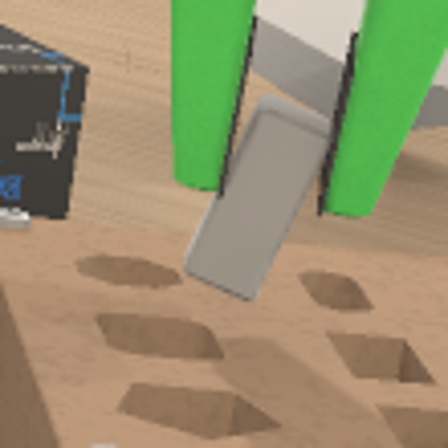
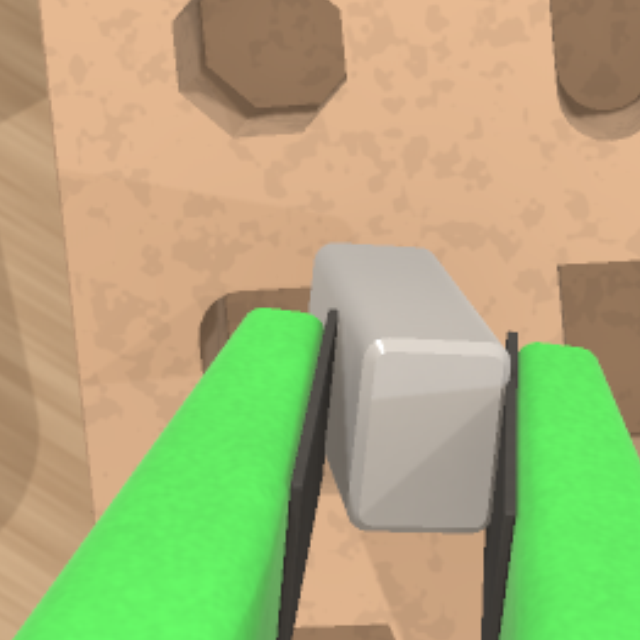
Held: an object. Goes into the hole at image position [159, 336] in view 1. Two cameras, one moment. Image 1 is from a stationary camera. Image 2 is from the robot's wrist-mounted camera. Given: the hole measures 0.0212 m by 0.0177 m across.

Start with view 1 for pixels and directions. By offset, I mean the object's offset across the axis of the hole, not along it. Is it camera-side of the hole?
No.

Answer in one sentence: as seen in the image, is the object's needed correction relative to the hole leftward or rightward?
Its needed correction is leftward.

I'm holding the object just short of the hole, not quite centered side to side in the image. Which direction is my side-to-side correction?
Leftward.

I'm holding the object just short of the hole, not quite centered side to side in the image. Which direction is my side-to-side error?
Rightward.

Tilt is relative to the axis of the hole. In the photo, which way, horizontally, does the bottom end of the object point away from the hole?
Left

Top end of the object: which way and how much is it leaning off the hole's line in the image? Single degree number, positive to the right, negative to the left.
16°
